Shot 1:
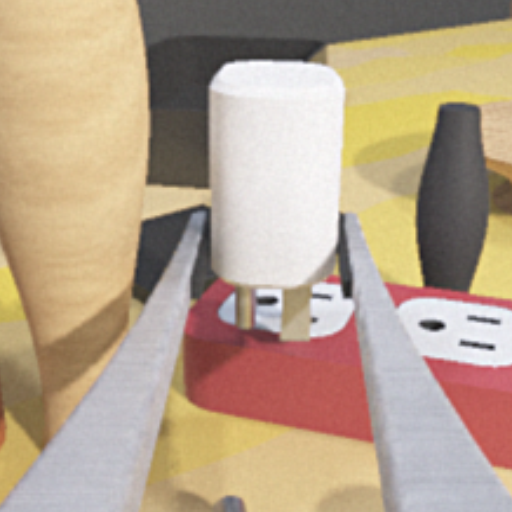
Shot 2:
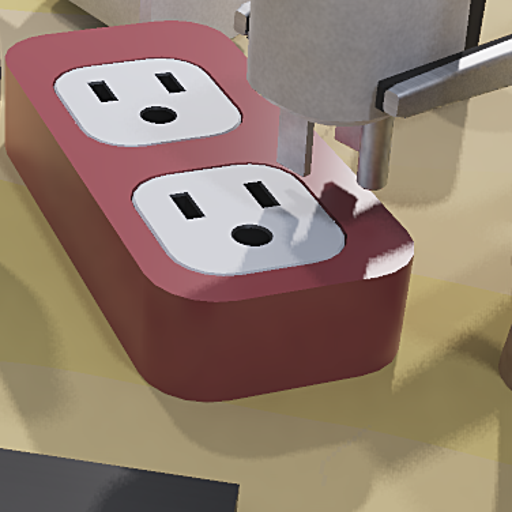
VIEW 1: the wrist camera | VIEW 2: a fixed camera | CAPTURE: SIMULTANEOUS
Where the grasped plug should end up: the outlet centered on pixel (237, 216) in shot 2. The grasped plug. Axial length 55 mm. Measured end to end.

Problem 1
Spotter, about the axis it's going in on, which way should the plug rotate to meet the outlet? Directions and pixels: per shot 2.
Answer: Clockwise
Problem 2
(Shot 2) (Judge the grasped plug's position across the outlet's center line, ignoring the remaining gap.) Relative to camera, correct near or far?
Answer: Near
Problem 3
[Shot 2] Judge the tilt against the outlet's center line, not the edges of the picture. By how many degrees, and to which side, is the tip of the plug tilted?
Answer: 2° to the right
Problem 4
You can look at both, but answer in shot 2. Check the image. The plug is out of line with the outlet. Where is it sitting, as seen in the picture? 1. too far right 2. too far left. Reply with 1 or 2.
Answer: 1
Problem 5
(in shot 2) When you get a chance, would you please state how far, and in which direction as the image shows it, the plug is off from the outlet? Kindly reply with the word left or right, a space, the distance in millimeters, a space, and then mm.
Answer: right 16.0 mm
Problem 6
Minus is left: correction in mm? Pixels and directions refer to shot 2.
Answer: -16.0 mm
